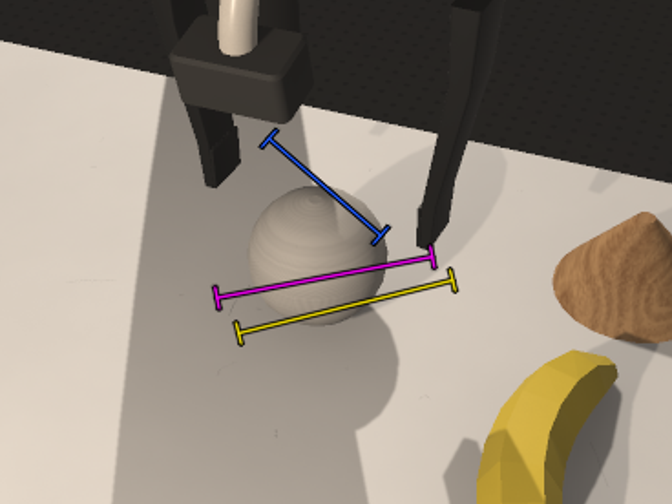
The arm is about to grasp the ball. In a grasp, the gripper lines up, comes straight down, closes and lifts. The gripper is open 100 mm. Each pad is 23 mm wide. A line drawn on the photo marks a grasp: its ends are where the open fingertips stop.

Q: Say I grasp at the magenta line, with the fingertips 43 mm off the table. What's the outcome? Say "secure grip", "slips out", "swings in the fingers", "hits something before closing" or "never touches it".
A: slips out
